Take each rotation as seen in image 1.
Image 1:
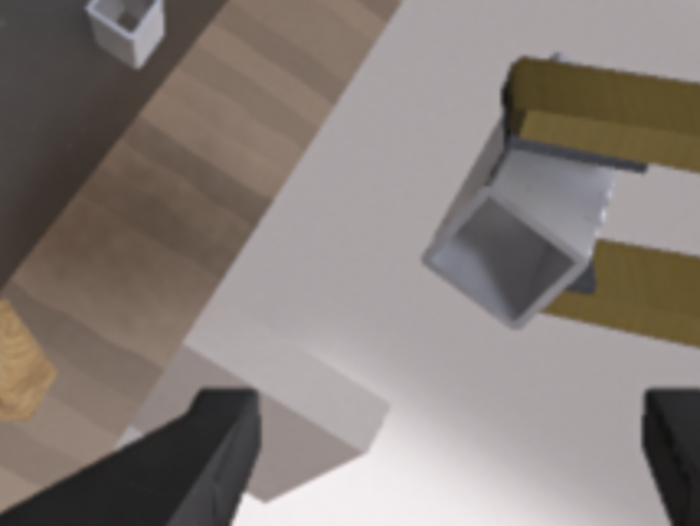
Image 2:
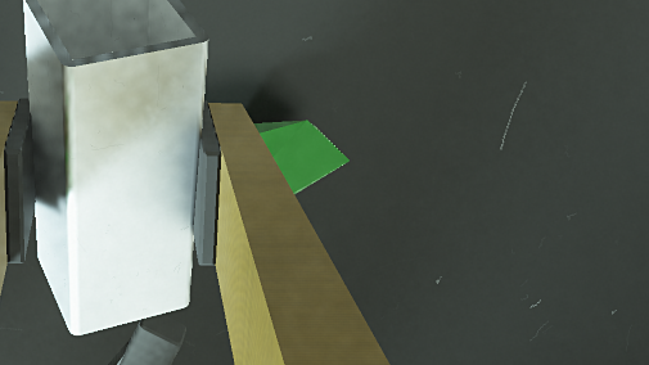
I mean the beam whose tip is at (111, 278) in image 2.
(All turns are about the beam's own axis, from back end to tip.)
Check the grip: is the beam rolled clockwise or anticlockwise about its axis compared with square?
clockwise
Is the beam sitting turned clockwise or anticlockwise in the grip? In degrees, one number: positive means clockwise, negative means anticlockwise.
+20
